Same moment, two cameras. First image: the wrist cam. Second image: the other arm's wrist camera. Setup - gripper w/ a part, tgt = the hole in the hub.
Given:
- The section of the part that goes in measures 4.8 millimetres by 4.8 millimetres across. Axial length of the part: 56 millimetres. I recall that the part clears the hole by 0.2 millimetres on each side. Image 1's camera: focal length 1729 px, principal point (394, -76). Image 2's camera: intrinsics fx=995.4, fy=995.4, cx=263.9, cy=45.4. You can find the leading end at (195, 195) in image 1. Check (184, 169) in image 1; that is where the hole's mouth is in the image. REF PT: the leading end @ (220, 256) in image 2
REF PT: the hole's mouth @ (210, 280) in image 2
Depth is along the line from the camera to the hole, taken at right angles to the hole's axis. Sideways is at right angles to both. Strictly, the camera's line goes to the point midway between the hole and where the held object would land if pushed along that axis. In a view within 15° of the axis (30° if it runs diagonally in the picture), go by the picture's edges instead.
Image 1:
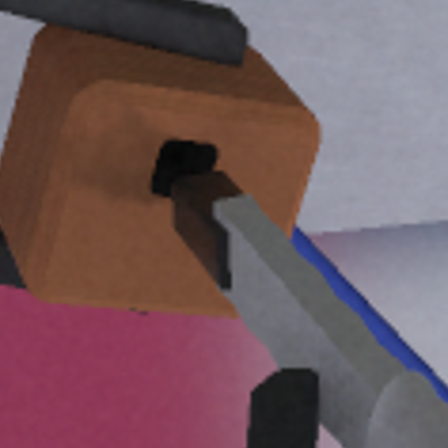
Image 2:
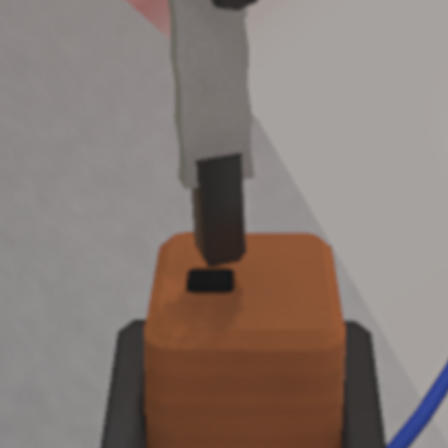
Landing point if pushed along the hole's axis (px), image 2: (220, 277)
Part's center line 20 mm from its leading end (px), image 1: (286, 305)
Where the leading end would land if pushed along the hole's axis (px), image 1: (187, 182)
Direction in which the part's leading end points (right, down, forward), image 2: [0.04, 0.96, 0.28]
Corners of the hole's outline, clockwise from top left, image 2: (187, 267), (235, 268), (234, 293), (184, 293)

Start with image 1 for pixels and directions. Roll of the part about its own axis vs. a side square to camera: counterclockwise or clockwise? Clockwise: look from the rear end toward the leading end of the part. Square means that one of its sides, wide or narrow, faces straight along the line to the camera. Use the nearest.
Clockwise

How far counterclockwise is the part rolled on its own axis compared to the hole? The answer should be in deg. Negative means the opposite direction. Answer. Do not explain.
17

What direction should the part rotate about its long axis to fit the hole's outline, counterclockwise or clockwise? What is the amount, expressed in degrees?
17° clockwise

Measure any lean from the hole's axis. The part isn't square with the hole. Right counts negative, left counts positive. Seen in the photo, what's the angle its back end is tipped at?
-3°
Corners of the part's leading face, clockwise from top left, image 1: (173, 179), (216, 170), (217, 212), (175, 220)
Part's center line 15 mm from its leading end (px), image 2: (213, 123)
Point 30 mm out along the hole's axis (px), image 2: (210, 7)

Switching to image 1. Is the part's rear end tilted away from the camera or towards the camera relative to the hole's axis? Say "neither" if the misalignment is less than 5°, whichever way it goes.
neither

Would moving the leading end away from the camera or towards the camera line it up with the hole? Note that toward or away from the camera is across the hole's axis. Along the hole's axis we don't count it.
Towards

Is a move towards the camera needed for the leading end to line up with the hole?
Yes

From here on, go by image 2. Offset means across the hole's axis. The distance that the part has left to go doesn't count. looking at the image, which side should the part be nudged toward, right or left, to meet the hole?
left

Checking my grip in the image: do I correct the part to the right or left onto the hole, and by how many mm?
Left, 1 mm
